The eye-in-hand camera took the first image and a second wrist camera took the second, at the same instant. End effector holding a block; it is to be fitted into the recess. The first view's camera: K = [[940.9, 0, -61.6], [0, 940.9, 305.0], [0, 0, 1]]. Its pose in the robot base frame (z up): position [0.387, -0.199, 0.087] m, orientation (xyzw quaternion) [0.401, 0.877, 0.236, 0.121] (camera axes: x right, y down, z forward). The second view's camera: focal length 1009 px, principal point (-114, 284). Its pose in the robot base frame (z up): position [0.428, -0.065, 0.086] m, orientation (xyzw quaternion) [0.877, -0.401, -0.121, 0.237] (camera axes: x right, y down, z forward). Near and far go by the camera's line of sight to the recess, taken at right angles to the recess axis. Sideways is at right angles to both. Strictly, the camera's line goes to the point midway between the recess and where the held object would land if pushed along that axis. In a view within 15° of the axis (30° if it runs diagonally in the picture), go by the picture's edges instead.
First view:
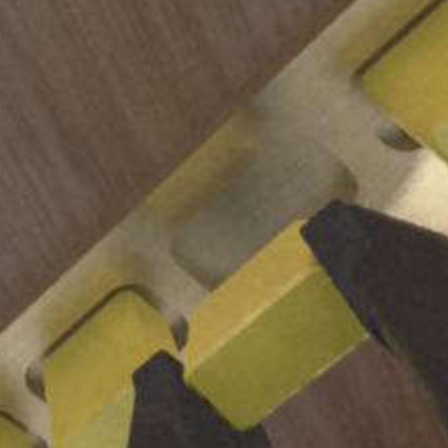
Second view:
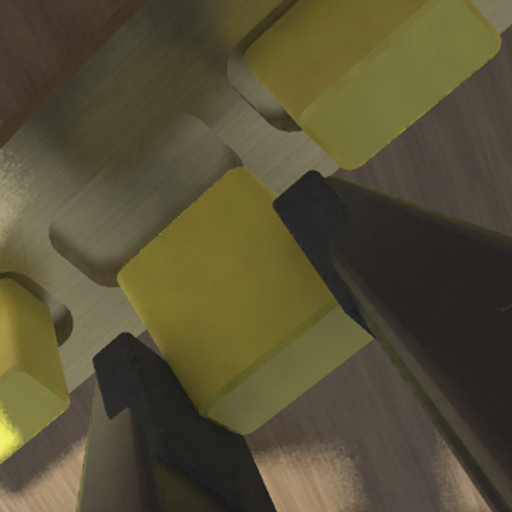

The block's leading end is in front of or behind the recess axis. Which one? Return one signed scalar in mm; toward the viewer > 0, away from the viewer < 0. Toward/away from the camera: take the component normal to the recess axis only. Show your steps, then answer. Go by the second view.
The second view: leading end at (194, 235), recess at (144, 204)
The first view: leading end at (269, 292), recess at (262, 220)
Let g be the gap along the axis, d the offset away from the second view's camera, and s the offset to the right in the second view
s ≈ 3.9 mm
In the second view it looks 5.8 mm out along the axis: 0.49 g + 0.87 d - 0.02 s = 5.8
In the first view it looks 8.5 mm out along the axis: 0.51 g - 0.85 d - 0.11 s = 8.5
Solving: g = 14.8 mm, d = -1.6 mm
=> +1.6

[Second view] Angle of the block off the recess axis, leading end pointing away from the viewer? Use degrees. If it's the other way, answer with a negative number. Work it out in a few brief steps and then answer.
If it were straight, the block would be seen about 32° from end-on
It's seen about 50° from end-on
Its rear end leans 50 - 32 = 18° away from the viewer, so its leading end points toward the viewer
=> -18

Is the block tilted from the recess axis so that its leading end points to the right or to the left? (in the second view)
left

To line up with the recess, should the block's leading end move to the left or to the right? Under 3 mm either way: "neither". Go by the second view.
left
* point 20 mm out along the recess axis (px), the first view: (306, 290)
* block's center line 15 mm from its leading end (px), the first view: (274, 329)
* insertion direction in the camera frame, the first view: [0.02, -0.51, 0.86]
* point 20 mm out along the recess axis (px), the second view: (178, 280)
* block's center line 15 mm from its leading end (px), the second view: (257, 320)
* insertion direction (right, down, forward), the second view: [0.02, -0.51, 0.86]
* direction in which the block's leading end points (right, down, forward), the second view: [-0.24, -0.66, 0.71]
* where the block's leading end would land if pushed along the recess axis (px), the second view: (167, 182)
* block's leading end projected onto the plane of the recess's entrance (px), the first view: (241, 241)

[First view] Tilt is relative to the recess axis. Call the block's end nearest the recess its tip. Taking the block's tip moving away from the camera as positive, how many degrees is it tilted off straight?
19°

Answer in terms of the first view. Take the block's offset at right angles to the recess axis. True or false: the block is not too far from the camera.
False

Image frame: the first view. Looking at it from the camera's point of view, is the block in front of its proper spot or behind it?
behind
